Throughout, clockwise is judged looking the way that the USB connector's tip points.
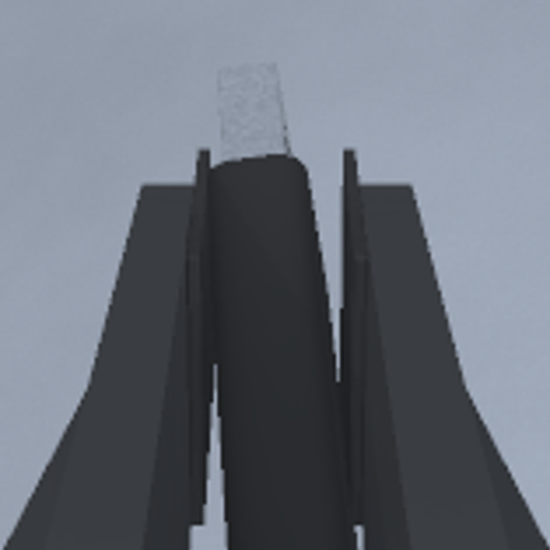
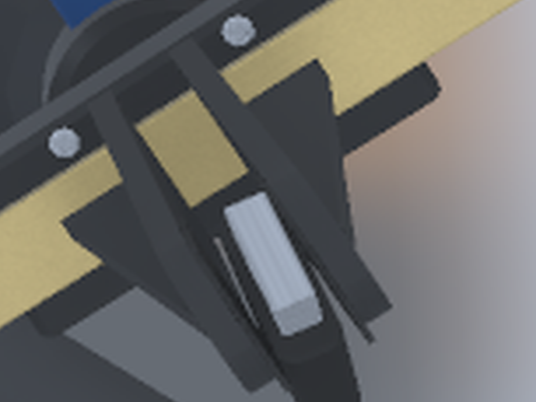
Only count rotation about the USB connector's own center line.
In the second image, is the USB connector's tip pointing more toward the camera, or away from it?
Toward
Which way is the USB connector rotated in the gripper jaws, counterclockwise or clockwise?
Counterclockwise
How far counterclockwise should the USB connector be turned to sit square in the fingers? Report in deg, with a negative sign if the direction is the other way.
-7
